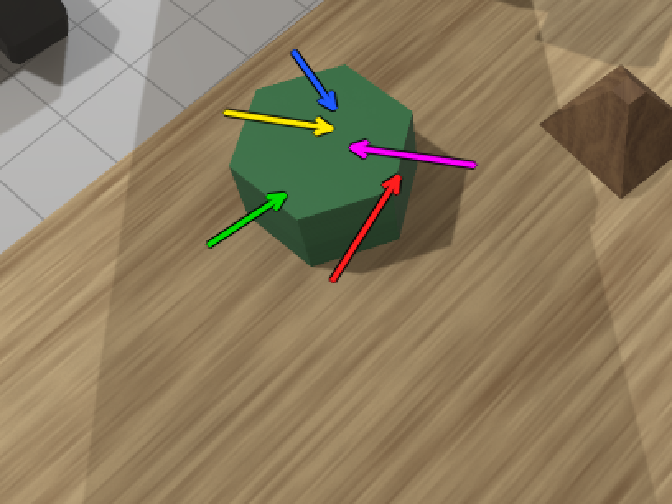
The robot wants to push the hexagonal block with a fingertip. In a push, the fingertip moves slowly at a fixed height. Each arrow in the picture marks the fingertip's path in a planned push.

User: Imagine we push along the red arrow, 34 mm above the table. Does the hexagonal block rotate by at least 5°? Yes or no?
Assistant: Yes

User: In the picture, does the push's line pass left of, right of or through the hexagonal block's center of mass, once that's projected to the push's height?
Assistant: Right of it

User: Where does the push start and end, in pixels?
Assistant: From [333, 279] to [397, 177]
